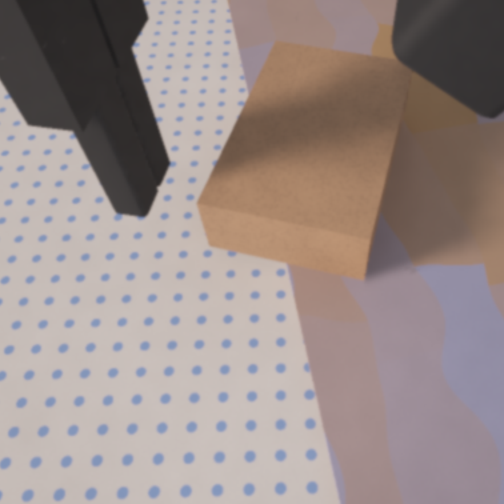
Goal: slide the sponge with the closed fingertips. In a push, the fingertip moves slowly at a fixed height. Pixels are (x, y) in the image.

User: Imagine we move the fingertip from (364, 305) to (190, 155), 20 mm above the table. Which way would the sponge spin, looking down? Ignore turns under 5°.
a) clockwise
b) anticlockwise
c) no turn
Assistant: a
